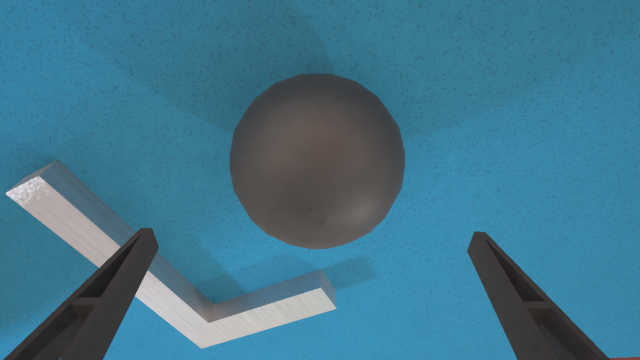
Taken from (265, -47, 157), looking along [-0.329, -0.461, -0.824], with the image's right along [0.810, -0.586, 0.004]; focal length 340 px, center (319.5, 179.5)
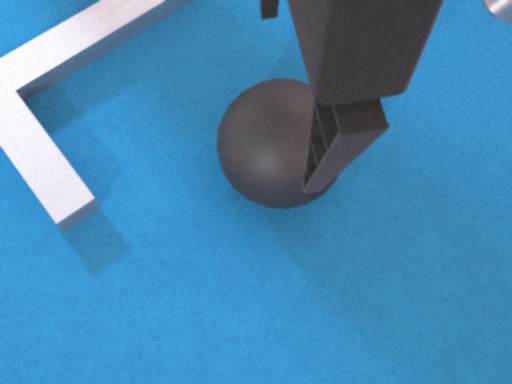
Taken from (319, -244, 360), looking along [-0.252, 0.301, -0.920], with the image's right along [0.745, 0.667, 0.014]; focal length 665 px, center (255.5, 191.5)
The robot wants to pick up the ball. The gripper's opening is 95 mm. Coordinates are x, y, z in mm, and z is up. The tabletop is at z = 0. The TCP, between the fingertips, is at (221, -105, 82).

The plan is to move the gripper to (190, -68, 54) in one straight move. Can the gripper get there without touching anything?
No

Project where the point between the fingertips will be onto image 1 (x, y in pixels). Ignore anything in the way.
(181, 158)

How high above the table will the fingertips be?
54 mm
